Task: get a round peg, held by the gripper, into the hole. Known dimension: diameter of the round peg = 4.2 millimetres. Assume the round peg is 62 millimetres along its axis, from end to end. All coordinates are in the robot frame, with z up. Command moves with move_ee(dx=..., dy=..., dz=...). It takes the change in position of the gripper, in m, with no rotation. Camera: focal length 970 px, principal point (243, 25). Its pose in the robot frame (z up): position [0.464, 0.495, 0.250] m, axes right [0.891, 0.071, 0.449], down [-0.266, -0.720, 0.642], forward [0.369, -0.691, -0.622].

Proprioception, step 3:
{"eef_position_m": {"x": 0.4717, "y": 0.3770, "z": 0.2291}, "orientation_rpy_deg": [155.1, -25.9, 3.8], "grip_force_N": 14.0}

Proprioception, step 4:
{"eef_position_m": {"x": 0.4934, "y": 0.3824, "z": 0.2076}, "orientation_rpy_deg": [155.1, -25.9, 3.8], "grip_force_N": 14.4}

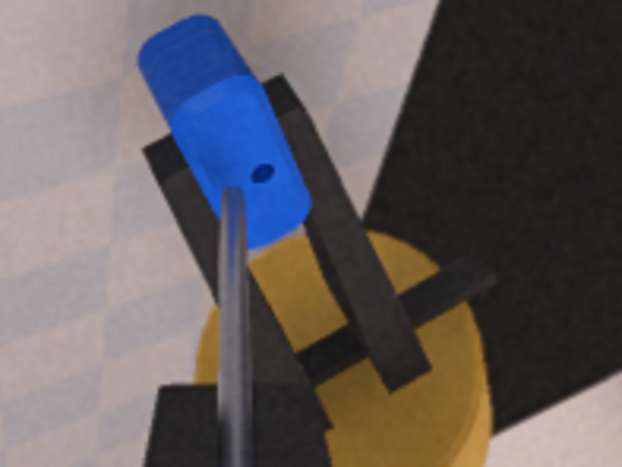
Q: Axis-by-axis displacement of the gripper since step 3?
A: {"x": 0.0217, "y": 0.0054, "z": -0.0215}
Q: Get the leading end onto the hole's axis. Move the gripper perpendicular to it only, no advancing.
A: move_ee(dx=0.0072, dy=-0.0011, dz=0.0008)
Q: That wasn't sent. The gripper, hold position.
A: move_ee(dx=0.0000, dy=0.0000, dz=0.0000)
